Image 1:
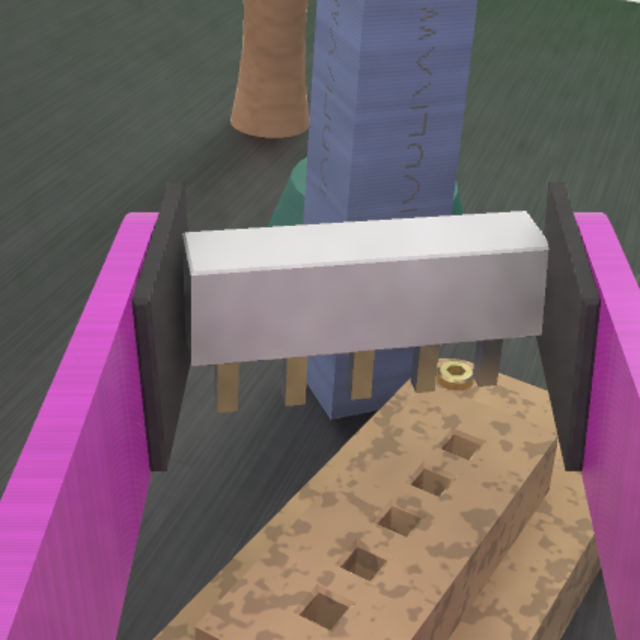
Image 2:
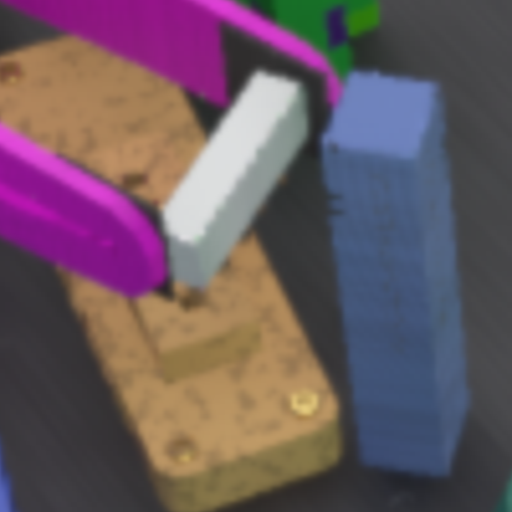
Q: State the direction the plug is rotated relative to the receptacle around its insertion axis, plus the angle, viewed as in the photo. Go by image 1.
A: clockwise, 47°

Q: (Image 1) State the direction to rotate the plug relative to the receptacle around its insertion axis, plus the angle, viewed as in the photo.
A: counterclockwise, 47°

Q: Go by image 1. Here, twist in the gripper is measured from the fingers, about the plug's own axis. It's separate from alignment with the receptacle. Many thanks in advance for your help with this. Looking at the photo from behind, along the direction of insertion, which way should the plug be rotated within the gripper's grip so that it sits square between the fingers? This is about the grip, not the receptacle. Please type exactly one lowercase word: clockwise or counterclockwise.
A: clockwise

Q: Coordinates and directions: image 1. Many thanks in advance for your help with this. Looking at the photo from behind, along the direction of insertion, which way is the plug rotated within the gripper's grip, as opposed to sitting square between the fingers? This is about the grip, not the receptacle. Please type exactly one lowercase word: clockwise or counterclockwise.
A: counterclockwise

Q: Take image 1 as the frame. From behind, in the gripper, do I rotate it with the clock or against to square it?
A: with

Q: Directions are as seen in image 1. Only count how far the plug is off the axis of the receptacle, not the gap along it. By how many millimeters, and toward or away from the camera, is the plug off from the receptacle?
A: 14.8 mm away from the camera.

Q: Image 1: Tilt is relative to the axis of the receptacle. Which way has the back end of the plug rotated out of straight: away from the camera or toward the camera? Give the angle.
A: Toward the camera, 2°

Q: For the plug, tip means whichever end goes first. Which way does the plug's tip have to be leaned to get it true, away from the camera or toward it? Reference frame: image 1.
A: Toward

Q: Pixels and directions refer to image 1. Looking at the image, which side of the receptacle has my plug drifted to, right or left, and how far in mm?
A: Left, 6.2 mm

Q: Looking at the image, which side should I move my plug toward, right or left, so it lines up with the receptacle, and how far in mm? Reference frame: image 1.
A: Right, 6.2 mm
